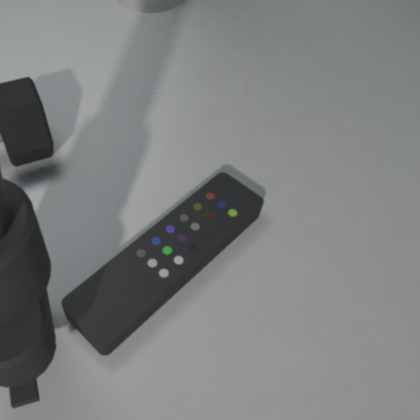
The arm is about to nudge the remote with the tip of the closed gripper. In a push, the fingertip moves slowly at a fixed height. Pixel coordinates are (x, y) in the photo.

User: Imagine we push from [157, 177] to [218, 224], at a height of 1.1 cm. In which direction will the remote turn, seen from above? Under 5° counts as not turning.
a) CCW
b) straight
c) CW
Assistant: c
